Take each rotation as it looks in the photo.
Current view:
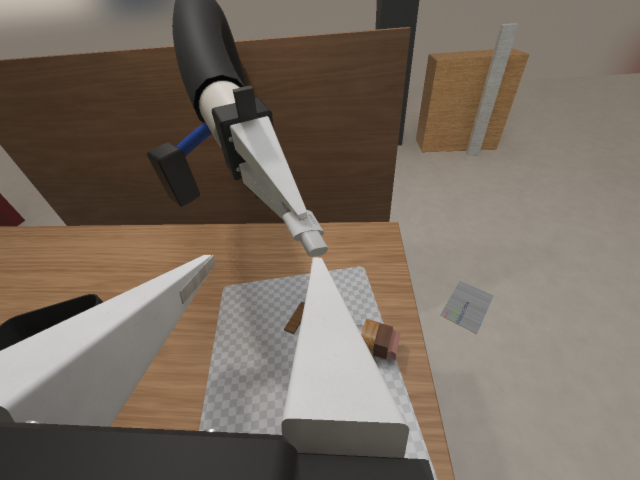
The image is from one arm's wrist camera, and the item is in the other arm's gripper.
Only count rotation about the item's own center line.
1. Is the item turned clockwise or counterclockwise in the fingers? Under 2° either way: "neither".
Clockwise
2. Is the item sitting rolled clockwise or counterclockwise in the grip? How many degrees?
18° clockwise
